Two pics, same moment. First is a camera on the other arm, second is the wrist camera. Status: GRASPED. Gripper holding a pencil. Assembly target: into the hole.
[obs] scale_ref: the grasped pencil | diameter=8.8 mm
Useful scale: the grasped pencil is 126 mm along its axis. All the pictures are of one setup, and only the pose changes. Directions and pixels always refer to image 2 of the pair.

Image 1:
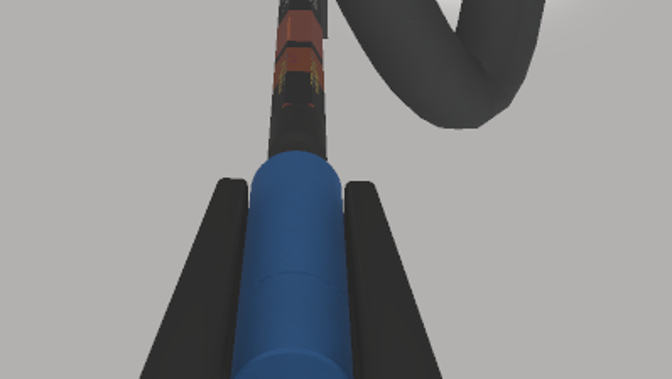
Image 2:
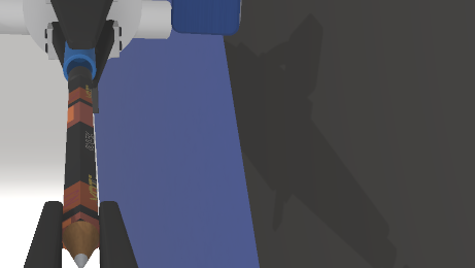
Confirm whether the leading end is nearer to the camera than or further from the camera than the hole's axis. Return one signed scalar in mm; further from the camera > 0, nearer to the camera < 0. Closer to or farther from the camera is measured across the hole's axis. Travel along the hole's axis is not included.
0

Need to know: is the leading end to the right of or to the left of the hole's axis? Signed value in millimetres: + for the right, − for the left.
0

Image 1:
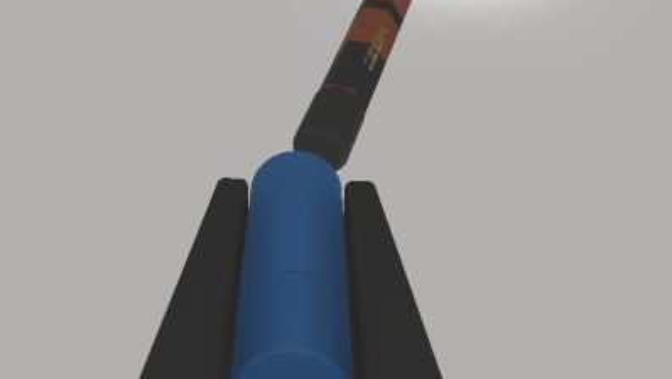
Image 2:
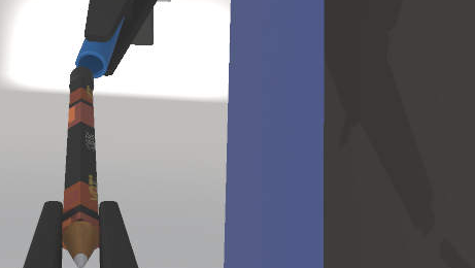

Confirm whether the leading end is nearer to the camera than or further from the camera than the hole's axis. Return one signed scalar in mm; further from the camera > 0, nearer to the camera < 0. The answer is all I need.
-3

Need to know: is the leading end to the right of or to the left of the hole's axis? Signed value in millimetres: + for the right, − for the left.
-2

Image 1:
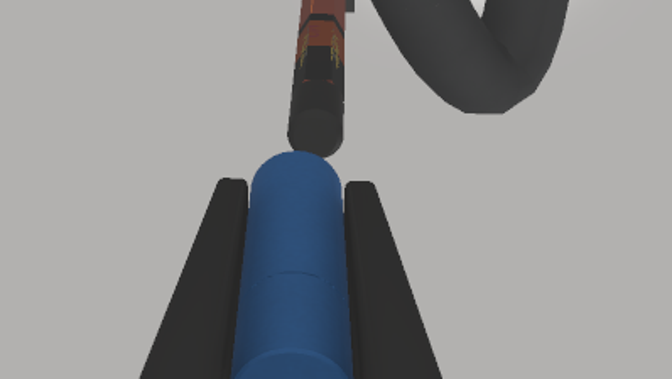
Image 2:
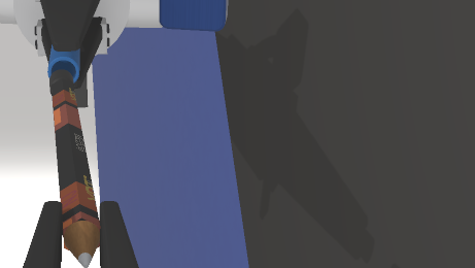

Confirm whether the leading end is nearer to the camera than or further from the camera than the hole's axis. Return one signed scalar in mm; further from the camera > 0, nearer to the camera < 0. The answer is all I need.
-3

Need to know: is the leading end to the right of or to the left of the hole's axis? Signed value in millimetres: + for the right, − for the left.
-1
